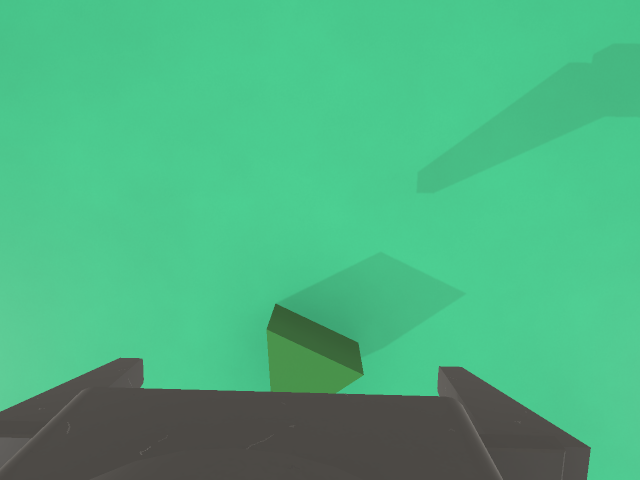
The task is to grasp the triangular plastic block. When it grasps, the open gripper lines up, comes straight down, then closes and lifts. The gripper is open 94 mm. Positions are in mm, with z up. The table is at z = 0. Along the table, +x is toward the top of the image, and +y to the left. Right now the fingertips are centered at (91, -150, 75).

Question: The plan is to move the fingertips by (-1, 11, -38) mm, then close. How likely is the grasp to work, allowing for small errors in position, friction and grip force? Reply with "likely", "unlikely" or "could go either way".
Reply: unlikely

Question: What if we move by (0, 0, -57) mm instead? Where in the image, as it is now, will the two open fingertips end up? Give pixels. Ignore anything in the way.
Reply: (191, 314) and (408, 319)
